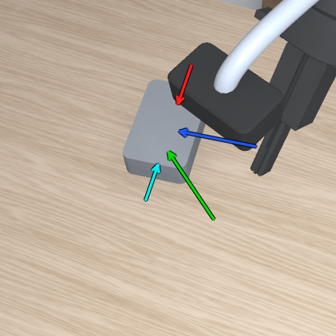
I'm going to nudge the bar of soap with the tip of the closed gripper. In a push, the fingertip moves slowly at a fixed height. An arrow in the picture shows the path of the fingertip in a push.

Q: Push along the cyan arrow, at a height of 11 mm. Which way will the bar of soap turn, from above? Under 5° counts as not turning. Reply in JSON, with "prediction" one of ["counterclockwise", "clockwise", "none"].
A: {"prediction": "none"}

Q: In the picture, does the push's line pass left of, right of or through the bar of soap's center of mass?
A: Through it

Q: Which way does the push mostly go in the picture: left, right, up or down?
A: up

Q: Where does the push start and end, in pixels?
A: From (145, 200) to (157, 164)
